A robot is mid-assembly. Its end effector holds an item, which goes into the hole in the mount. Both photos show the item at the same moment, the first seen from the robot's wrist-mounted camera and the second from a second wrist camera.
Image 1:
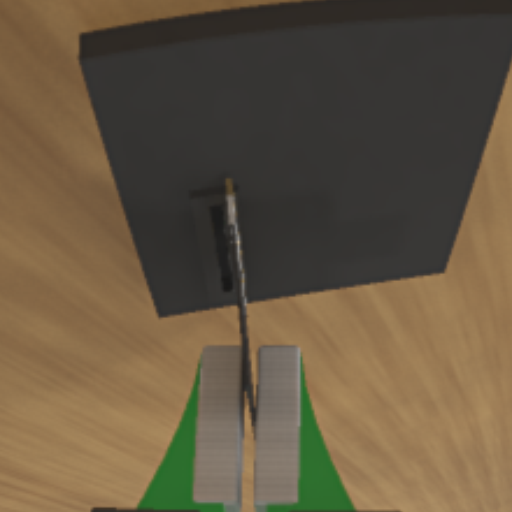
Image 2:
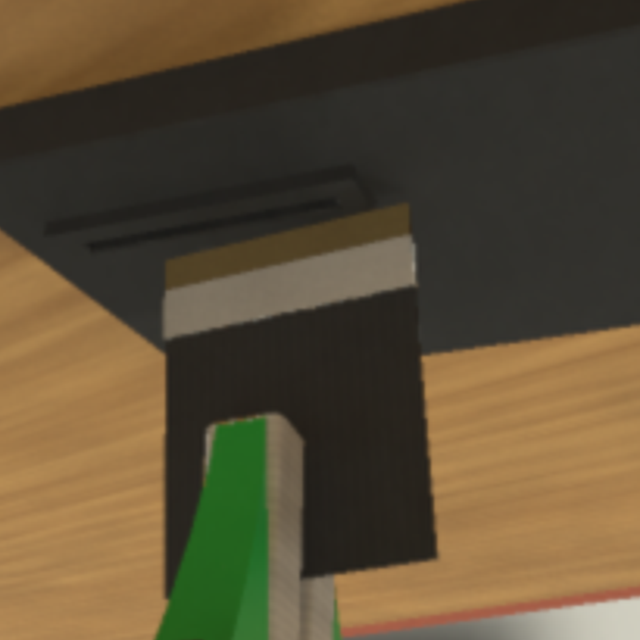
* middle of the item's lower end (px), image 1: x=235, y=231
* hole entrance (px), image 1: x=222, y=253
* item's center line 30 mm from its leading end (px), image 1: x=248, y=373
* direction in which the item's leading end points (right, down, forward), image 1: [-0.12, -0.87, 0.48]
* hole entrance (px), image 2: x=208, y=227
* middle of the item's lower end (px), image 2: x=283, y=234
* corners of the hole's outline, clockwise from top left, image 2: x=84, y=244, x=333, y=198, x=340, y=208, x=94, y=253
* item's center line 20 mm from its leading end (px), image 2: x=289, y=398
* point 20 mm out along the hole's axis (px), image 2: x=205, y=396
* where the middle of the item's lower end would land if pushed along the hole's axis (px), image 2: x=283, y=226
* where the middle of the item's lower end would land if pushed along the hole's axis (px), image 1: x=234, y=227
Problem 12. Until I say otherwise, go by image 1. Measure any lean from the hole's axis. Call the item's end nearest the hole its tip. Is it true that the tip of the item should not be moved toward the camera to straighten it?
No
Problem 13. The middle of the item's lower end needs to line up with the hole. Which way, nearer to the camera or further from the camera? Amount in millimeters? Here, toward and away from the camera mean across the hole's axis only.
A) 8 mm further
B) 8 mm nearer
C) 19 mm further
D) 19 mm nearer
A
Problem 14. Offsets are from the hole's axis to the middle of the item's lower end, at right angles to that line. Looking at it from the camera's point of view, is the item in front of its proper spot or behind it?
front
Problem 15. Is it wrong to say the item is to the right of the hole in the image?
No
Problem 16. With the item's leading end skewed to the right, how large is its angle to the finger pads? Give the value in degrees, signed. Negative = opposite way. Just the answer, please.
-7
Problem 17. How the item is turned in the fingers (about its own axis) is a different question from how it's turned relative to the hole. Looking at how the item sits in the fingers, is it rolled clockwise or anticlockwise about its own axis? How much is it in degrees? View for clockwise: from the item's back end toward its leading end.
0 deg
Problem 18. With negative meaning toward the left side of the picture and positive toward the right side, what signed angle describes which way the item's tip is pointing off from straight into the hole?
+4°
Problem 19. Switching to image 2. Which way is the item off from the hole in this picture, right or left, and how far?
Right, 8 mm
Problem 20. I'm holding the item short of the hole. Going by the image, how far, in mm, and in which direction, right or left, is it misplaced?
8 mm, right
